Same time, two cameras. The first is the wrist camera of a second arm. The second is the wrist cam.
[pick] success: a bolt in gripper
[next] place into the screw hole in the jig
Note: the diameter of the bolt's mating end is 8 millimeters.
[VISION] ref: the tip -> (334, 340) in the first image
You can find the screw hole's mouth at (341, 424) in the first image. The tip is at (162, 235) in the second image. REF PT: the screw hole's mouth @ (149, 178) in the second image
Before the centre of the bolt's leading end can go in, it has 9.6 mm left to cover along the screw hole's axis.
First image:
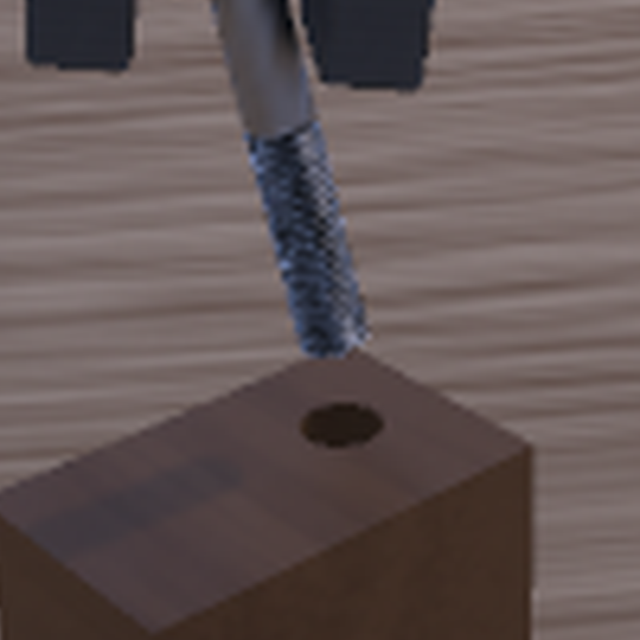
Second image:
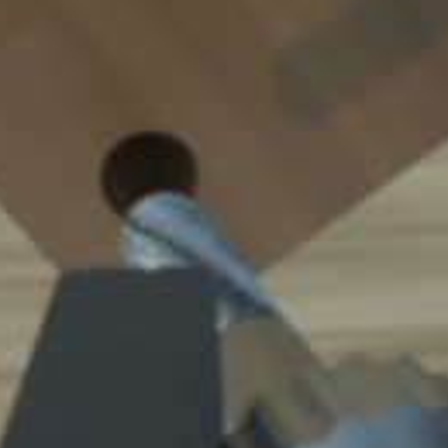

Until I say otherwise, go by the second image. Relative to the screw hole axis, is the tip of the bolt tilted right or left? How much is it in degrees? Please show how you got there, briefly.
Tip at (162, 235)
30 mm back along its center line: (270, 385)
If it were straight, that would be at (198, 396)
The difference has a component of 72.6 px right
At about 14.39 px/mm, that's 72.6 / 14.39 = 5.0 mm
Its rear end leans asin(5.0 / 30) = 10° that way, so its tip points left
Answer: left, 10°
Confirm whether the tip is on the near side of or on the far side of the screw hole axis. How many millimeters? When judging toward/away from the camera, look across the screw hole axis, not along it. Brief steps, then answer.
The second image: tip at (162, 235), screw hole at (149, 178)
The first image: tip at (334, 340), screw hole at (341, 424)
Let g be the gap along the axis, d the offset away from the second image's camera, and s the offset to the right in the second image
s ≈ -0.1 mm
In the second image it looks 5.0 mm out along the axis: 0.34 g + 0.94 d = 5.0
In the first image it looks 9.1 mm out along the axis: 0.86 g + 0.5 d - 0.12 s = 9.1
Solving: g = 9.5 mm, d = 1.9 mm
Answer: far side, 1.9 mm
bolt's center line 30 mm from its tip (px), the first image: (272, 91)
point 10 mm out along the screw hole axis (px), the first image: (337, 345)
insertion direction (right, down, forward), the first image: [0.08, 0.93, 0.36]
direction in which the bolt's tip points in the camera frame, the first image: [0.25, 0.90, 0.35]
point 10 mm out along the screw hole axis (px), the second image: (159, 218)
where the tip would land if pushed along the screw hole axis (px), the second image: (153, 196)
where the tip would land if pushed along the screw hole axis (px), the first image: (338, 416)
